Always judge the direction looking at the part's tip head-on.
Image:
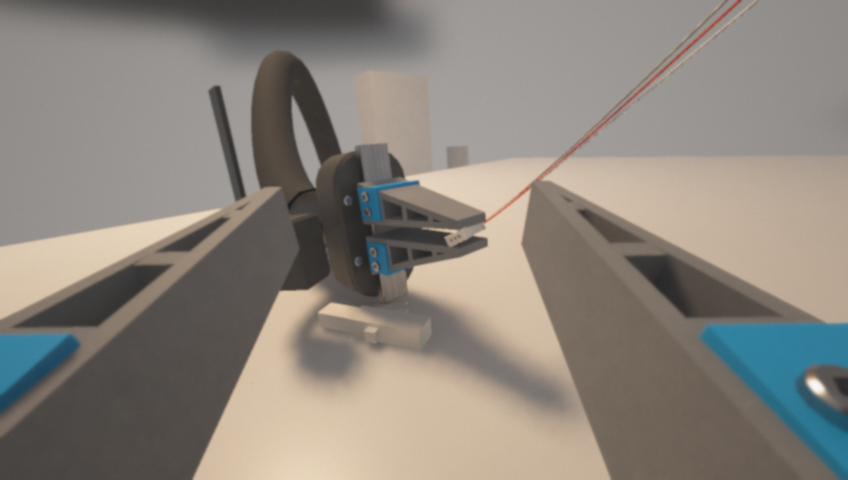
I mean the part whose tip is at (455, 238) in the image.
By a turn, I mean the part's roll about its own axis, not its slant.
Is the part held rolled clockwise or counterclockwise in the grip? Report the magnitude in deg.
counterclockwise, 25°
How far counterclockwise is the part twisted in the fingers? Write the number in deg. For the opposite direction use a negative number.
25
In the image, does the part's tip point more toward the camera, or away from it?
toward
